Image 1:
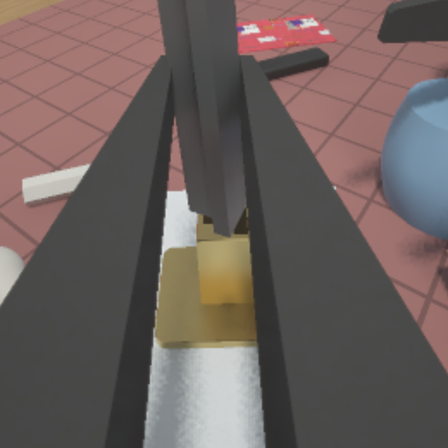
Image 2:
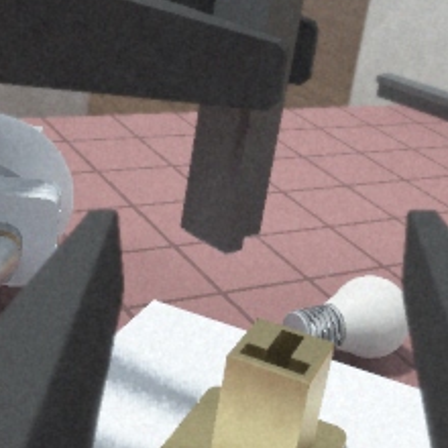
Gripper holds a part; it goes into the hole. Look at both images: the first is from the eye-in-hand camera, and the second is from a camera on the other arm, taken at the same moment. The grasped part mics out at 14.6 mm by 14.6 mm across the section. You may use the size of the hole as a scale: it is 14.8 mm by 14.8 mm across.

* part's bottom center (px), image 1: [216, 213]
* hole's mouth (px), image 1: [224, 217]
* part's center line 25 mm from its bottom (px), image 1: [208, 144]
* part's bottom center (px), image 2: [226, 238]
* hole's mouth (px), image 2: [282, 348]
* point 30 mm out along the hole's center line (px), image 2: [307, 224]
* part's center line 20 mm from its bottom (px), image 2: [242, 151]
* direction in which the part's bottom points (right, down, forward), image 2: [-0.18, 0.92, 0.34]
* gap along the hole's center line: 20 mm
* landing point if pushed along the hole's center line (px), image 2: [213, 319]
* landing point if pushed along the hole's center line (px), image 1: [218, 261]
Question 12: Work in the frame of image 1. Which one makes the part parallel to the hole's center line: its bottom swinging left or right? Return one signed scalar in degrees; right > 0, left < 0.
-3
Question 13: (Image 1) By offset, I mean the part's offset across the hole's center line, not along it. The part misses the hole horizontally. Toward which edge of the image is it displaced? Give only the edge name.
left
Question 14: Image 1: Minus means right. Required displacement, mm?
-3 mm
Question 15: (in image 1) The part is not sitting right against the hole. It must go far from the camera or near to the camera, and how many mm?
Far from the camera, by 17 mm.
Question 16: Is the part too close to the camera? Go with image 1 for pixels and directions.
Yes.
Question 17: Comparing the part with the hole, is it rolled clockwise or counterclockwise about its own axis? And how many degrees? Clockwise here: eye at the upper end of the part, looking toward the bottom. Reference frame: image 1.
25° clockwise
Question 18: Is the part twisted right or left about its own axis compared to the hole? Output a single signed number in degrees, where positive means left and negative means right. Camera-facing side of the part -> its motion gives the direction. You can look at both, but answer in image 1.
25
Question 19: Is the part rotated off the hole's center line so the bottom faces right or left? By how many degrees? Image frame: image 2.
1° left
